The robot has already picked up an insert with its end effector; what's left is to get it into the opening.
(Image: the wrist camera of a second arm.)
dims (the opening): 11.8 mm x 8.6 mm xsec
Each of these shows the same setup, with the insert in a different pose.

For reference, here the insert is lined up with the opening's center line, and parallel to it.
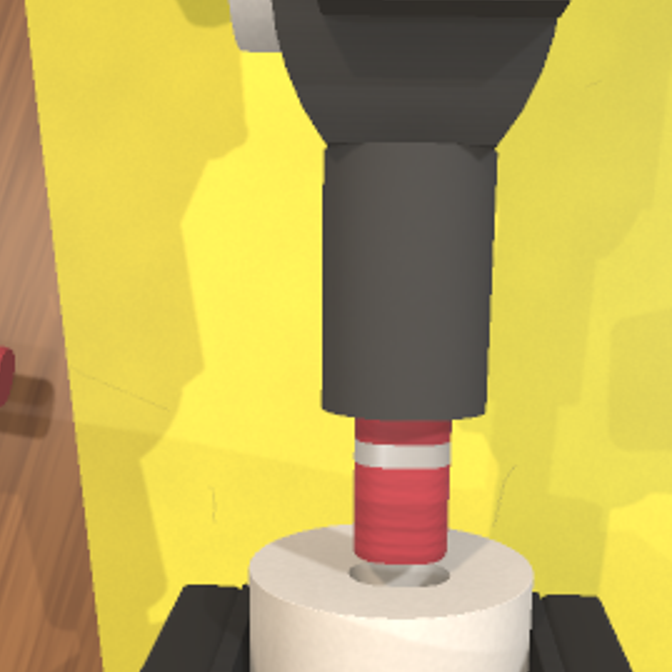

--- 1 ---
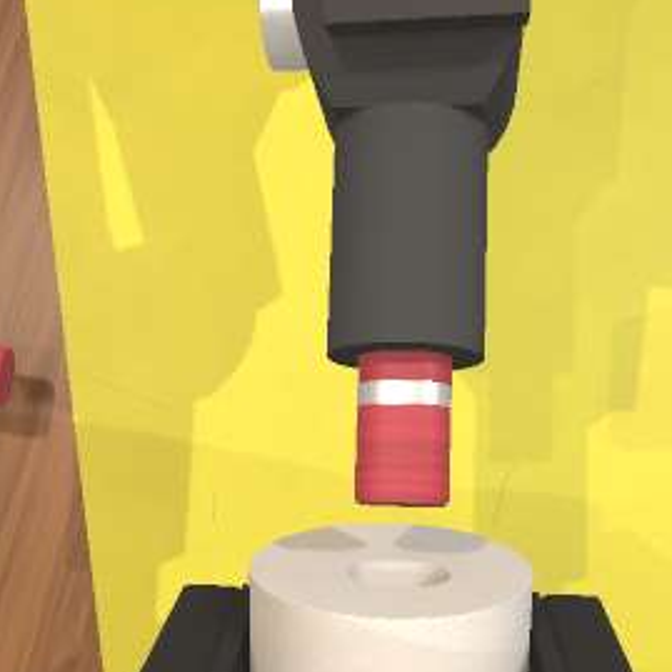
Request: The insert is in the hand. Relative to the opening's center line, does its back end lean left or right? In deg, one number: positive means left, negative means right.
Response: 0
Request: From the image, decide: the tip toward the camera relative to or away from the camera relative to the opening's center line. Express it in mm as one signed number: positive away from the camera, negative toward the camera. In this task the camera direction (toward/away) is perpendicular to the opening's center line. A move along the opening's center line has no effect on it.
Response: 0
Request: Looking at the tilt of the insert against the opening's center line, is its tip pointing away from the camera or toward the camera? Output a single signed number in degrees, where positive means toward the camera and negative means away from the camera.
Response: +19
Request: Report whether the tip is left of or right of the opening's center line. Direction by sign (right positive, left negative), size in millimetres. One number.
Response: 0
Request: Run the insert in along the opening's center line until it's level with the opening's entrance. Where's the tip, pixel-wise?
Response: (399, 573)
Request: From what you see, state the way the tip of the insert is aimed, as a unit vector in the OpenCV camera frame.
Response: [-0.03, 0.99, -0.12]

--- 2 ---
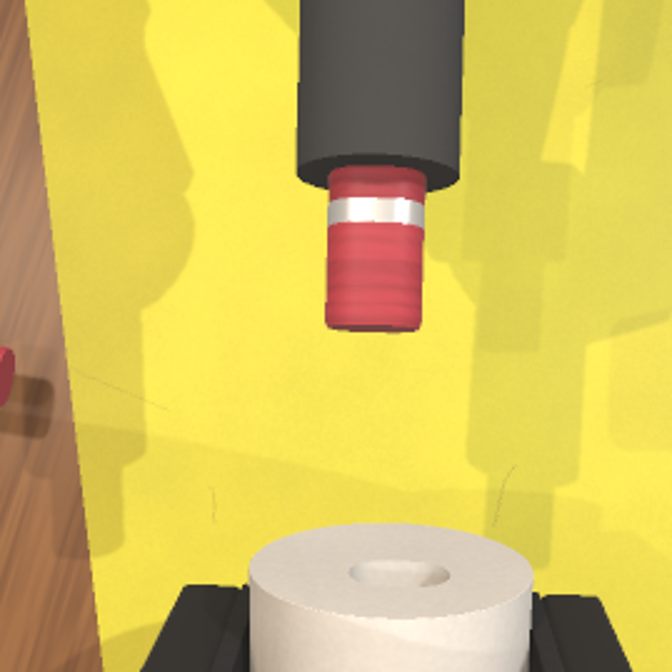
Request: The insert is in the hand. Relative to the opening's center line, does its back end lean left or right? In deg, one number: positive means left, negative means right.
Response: 0
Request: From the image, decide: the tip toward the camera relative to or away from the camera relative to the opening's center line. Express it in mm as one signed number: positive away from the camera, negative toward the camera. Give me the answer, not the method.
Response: +2
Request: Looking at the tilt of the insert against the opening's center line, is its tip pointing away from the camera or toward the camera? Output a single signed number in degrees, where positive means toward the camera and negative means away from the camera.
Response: +11
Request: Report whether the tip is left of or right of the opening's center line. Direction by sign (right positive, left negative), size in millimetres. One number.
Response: -4
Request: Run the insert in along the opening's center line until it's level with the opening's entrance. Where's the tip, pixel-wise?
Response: (368, 565)
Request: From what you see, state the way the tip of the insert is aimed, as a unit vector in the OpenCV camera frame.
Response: [-0.03, 1.00, 0.02]

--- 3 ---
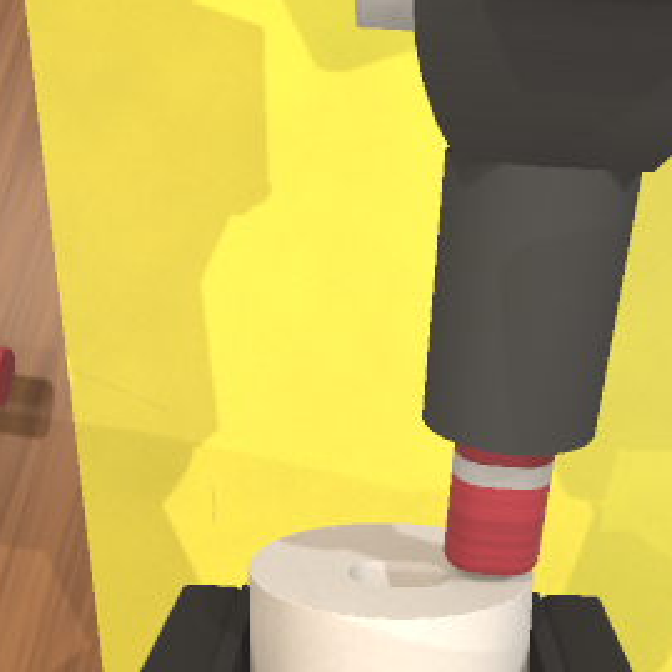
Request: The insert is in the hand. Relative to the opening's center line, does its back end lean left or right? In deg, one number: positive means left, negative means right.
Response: -3
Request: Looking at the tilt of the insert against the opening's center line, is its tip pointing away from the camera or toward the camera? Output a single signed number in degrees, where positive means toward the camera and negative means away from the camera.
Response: -13
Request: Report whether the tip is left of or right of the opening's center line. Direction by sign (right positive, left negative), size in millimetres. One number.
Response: +10
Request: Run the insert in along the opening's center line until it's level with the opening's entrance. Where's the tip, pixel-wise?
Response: (489, 576)
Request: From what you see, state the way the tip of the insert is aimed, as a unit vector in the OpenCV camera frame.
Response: [-0.05, 0.90, 0.44]

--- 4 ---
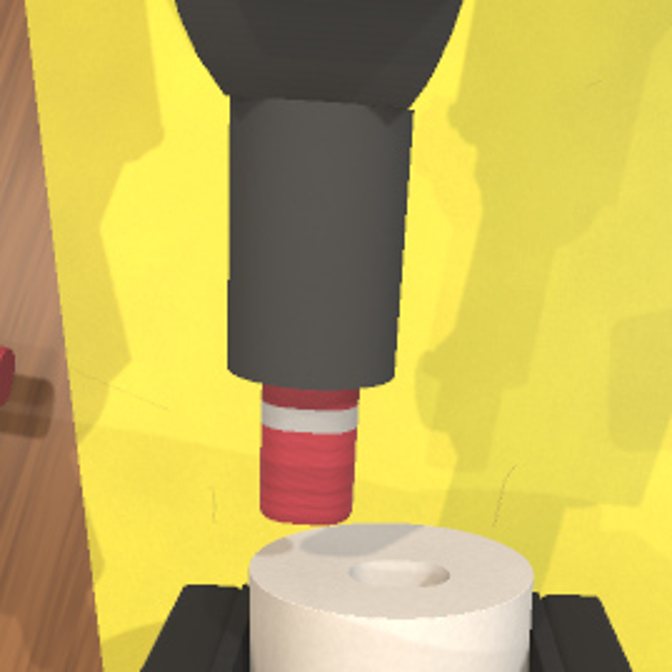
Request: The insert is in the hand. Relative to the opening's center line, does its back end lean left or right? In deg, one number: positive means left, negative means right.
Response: -2
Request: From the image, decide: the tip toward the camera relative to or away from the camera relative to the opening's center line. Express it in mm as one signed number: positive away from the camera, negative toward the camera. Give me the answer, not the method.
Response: +2
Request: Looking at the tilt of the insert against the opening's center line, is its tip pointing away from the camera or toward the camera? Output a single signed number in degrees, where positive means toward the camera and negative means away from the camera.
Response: -7
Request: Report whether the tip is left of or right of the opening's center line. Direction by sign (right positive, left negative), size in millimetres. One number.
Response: -11
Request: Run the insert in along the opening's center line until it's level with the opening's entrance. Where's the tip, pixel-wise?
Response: (305, 566)
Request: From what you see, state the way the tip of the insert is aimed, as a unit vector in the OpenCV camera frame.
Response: [-0.06, 0.94, 0.34]

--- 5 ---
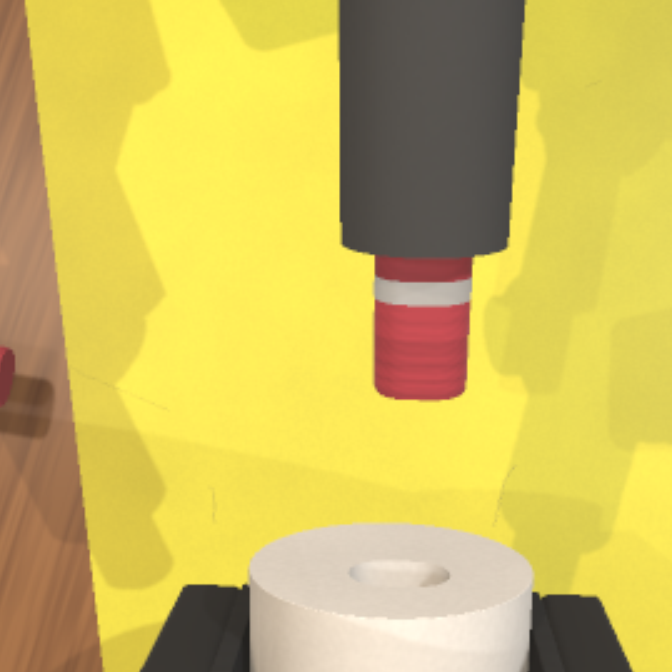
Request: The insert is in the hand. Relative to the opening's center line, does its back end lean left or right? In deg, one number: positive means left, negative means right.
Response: 0
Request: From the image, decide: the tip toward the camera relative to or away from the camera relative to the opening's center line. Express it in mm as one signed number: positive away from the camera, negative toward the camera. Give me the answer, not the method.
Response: +6
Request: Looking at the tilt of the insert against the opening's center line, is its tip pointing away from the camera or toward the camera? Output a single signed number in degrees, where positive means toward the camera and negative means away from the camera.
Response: -12
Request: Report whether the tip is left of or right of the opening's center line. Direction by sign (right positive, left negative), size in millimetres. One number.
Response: +2
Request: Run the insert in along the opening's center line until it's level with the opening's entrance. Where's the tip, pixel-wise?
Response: (414, 557)
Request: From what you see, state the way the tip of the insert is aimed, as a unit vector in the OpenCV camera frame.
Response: [-0.01, 0.91, 0.41]

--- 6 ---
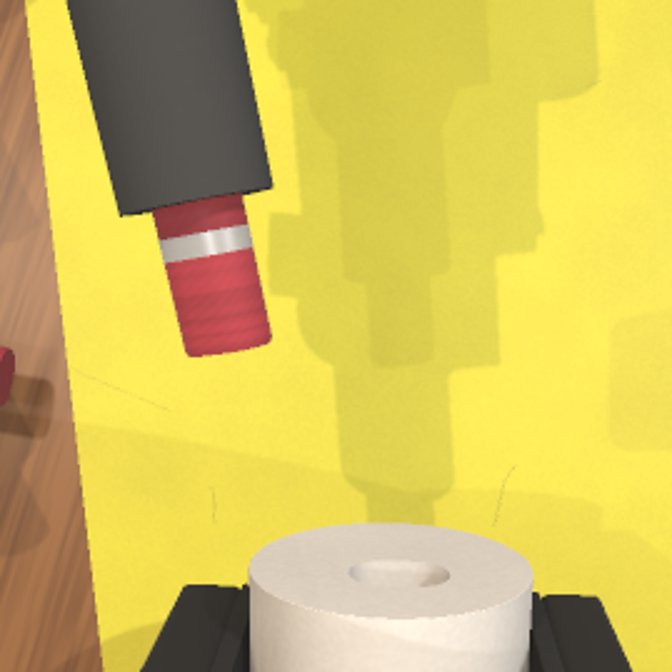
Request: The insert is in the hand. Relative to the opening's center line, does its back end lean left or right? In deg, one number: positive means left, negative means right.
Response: +11
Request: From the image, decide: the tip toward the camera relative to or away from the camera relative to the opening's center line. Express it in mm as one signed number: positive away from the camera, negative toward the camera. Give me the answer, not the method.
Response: +9
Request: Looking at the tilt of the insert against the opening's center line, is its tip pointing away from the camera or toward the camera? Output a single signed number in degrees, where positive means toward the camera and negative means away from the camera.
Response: -3
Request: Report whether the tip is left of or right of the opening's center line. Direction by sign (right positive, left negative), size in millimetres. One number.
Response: -20
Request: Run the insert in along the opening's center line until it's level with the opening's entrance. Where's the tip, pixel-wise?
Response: (232, 548)
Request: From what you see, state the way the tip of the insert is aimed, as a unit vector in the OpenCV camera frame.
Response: [0.18, 0.95, 0.26]

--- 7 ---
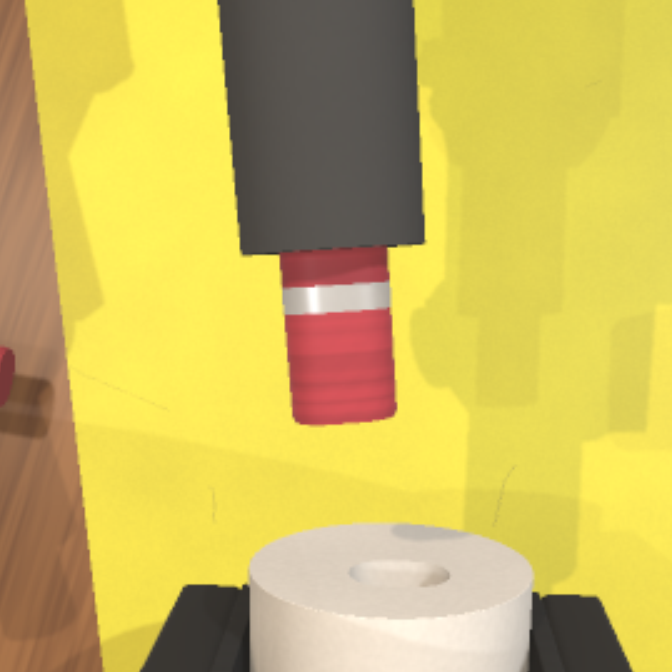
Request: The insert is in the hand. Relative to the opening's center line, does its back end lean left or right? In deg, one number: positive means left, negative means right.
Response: +5
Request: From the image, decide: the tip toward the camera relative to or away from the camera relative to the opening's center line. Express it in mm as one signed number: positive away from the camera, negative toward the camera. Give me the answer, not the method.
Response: -7
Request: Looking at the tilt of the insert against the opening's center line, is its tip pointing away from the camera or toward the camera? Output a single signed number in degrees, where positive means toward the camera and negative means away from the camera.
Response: 0
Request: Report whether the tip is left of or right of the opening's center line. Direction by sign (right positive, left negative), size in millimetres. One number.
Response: -6
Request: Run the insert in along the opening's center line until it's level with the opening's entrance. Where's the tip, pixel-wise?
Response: (343, 595)
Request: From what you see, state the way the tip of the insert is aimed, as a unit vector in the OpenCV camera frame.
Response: [0.06, 0.98, 0.21]
